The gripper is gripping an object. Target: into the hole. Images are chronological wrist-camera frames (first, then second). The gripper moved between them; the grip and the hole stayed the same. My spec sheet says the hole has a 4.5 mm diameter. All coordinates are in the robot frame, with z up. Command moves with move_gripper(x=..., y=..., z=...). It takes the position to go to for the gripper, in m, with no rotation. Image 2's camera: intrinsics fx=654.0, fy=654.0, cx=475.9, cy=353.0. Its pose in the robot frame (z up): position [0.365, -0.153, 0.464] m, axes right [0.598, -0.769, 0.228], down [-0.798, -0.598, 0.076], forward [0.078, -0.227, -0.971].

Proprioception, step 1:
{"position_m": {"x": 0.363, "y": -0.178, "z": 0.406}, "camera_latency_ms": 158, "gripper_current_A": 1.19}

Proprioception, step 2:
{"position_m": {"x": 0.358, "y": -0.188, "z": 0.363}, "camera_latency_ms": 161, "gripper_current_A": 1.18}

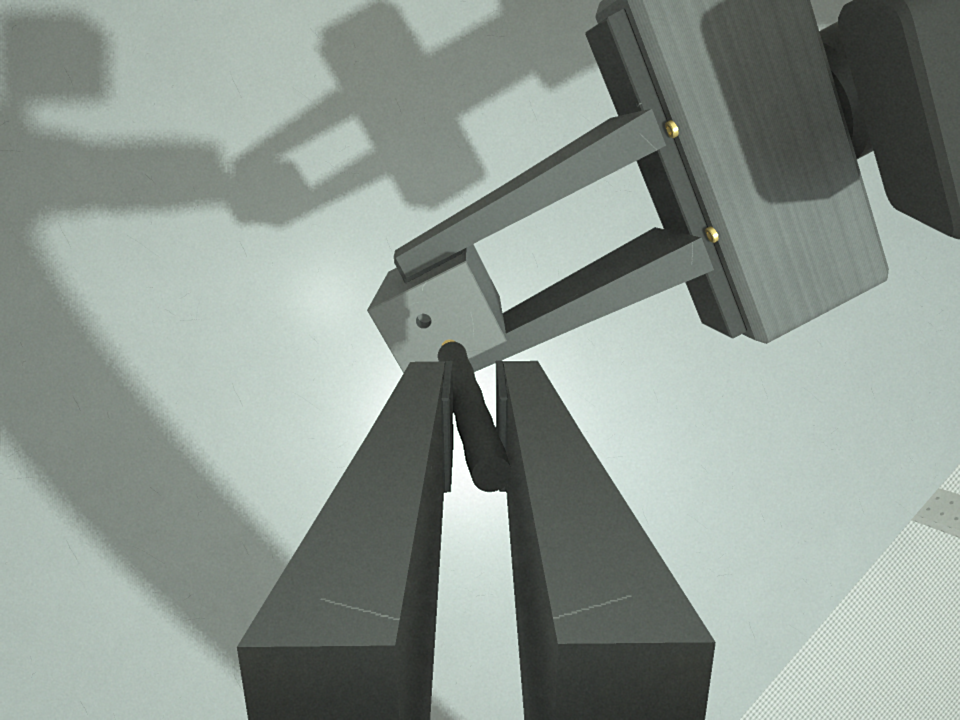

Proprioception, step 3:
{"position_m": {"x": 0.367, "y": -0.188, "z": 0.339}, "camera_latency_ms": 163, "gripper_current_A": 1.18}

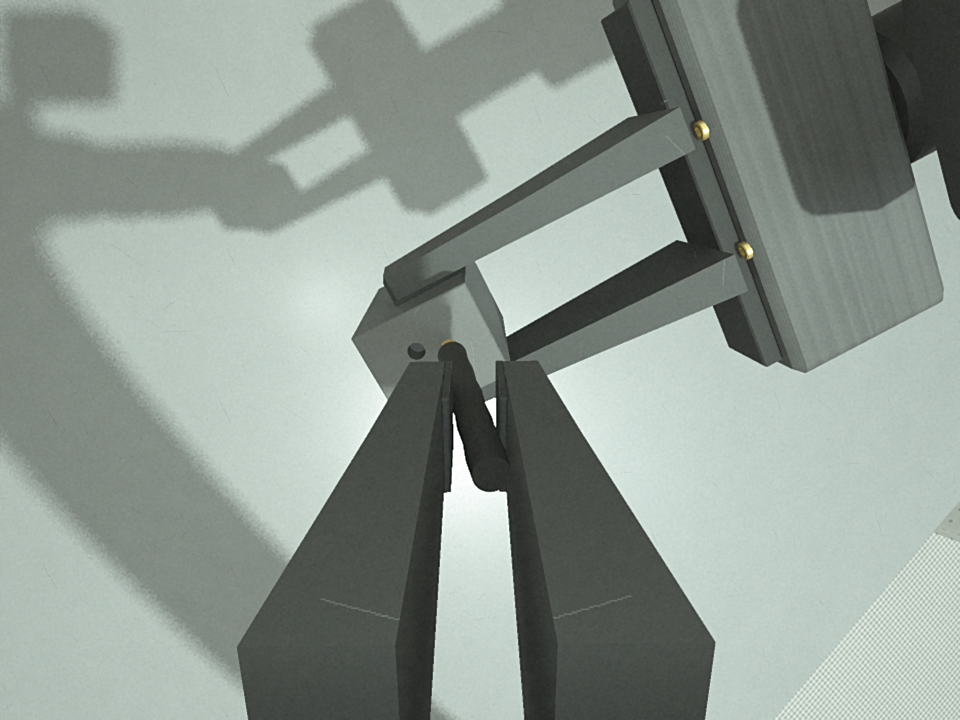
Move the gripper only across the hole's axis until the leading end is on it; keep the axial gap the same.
move_gripper(x=0.361, y=-0.183, z=0.337)
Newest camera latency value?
163 ms
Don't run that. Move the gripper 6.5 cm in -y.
move_gripper(x=0.367, y=-0.253, z=0.339)
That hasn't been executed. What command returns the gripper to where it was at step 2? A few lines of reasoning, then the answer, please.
Now at {"x": 0.367, "y": -0.188, "z": 0.339}
Move by {"x": -0.009, "y": 0.000, "z": 0.024}
x: 0.367 - 0.009 = 0.358
y: -0.188 + 0.000 = -0.188
z: 0.339 + 0.024 = 0.363
Answer: move_gripper(x=0.358, y=-0.188, z=0.363)
